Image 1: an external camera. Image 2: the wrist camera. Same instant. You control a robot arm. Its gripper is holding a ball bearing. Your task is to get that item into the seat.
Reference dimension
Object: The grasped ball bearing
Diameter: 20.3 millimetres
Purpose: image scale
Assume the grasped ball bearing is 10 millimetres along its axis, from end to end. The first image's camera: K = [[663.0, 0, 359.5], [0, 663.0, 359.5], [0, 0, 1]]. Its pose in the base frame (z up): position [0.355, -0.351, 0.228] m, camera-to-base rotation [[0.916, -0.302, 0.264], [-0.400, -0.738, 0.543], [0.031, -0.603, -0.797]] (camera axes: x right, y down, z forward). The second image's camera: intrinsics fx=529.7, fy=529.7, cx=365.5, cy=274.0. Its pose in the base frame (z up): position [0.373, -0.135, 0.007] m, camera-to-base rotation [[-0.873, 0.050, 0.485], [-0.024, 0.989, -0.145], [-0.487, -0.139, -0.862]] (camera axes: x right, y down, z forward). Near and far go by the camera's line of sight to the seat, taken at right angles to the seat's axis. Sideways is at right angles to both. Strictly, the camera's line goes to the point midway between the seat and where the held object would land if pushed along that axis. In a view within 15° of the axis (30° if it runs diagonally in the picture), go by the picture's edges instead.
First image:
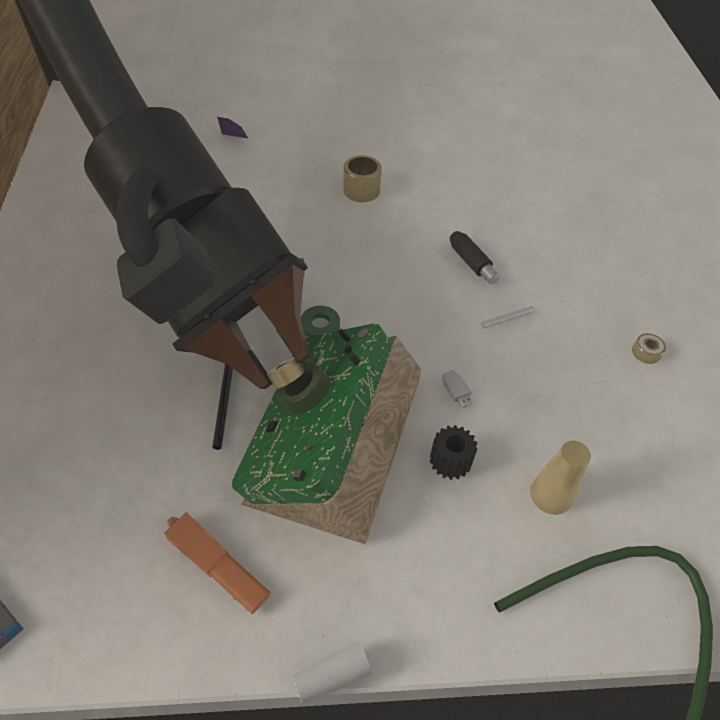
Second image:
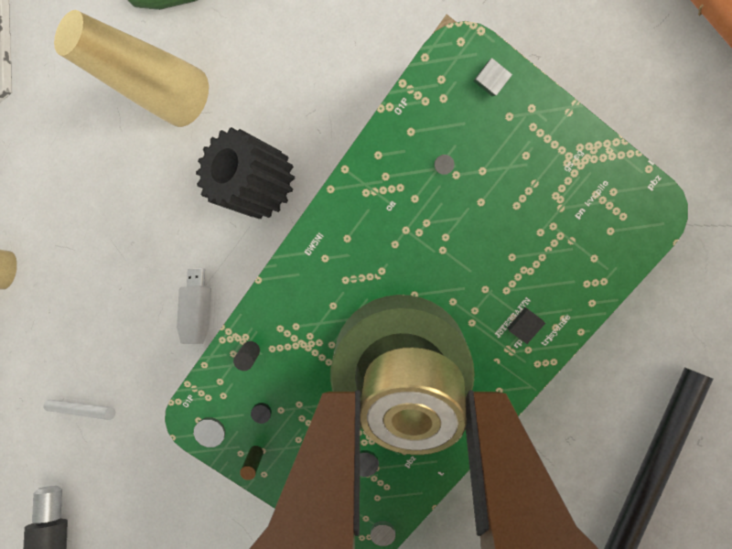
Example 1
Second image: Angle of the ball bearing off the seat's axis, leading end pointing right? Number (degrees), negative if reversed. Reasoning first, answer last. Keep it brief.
Leading end at (414, 383)
10 mm back along its center line: (411, 423)
If it were straight, that would be at (417, 407)
The difference has a component of 7.2 px left
At about 5.35 px/mm, that's 7.2 / 5.35 = 1.3 mm
Its back end leans asin(1.3 / 10) = 7° that way, so its leading end points right
=> +7

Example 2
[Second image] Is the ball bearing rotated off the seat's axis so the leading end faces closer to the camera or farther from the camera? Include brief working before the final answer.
If it were straight, the ball bearing would be seen about 26° from end-on
It's seen about 48° from end-on
Its back end leans 48 - 26 = 22° farther from the camera, so its leading end points closer to the camera
=> closer

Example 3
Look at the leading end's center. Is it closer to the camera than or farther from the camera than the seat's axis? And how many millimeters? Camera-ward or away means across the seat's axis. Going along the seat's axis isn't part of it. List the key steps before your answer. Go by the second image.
The second image: leading end at (414, 383), seat at (402, 377)
The first image: leading end at (289, 379), seat at (298, 382)
Let g be the gap along the axis, d the offset away from the second image's camera, and s the offset to the right in the second image
s ≈ 2.3 mm
In the second image it looks 1.4 mm out along the axis: 0.43 g + 0.9 d - 0.02 s = 1.4
In the first image it looks 5.0 mm out along the axis: 0.85 g + 0.52 d + 0.08 s = 5.0
Solving: g = 6.6 mm, d = -1.6 mm
=> 1.6 mm closer
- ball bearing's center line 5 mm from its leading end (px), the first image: (285, 372)
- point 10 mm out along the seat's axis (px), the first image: (289, 372)
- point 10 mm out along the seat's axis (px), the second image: (404, 399)
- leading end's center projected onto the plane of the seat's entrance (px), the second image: (412, 370)
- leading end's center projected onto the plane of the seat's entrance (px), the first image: (296, 386)

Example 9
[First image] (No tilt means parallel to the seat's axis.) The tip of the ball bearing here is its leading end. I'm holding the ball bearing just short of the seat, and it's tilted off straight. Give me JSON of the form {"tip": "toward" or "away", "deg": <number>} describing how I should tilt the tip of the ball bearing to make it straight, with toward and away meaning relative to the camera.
{"tip": "away", "deg": 20}

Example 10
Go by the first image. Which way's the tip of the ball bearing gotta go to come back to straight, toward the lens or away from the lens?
Away

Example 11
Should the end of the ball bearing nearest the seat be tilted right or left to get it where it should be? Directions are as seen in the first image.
right

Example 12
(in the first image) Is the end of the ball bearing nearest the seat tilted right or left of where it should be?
left
